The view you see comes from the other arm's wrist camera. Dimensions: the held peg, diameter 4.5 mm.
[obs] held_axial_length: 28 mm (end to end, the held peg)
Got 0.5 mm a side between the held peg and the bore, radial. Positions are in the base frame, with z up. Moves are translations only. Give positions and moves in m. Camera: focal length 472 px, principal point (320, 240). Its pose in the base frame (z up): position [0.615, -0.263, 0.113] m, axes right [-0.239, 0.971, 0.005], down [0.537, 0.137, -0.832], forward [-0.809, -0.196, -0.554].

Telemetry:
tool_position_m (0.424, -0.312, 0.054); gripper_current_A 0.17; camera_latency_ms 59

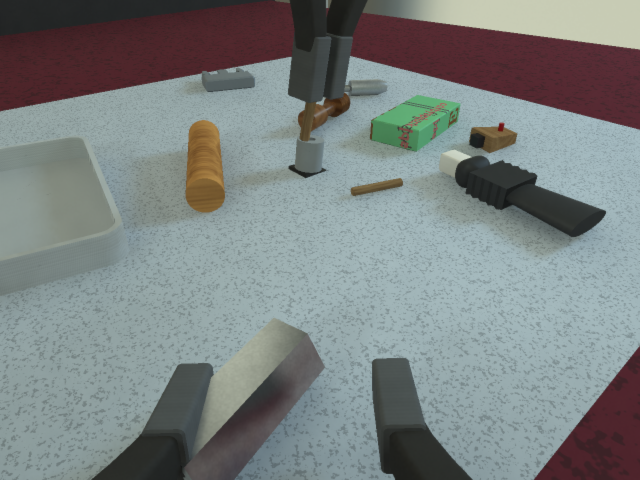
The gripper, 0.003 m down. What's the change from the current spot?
(0.000, 0.000, -0.003)
